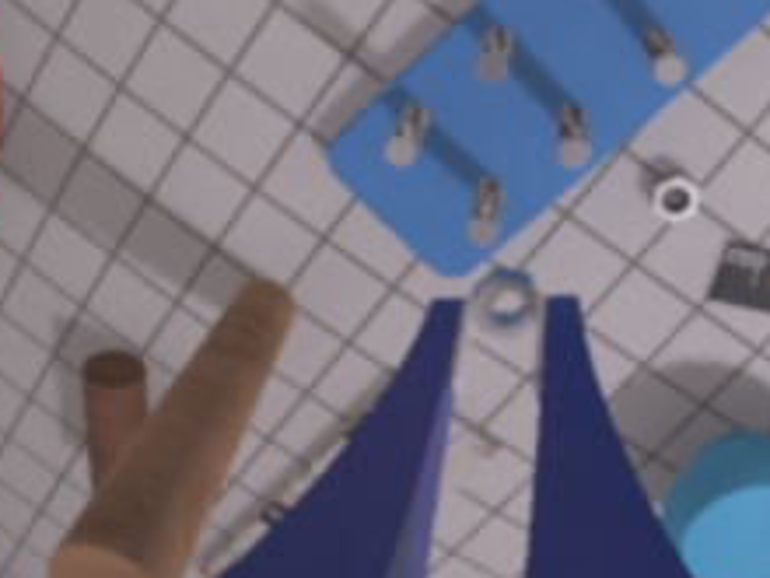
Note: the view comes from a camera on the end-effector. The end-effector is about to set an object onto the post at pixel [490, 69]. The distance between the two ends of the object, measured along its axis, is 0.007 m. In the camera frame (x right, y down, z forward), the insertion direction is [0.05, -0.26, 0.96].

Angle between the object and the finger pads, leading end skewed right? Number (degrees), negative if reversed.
-4

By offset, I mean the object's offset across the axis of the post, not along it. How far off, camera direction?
36.7 mm too far from the camera.

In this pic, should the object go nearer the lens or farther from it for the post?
Nearer

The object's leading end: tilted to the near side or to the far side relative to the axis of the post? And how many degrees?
Unclear from this view: somewhere between 22° to the near side and 8° to the far side. A closer look or another angle would help.

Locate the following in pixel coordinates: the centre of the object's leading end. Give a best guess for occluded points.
(505,294)

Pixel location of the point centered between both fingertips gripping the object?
(506,306)

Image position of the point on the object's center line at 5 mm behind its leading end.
(506,305)

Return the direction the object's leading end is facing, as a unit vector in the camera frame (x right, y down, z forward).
[0.00, -0.23, 0.97]

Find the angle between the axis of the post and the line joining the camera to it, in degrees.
15°

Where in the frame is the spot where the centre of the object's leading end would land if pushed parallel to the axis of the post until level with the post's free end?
(514,214)
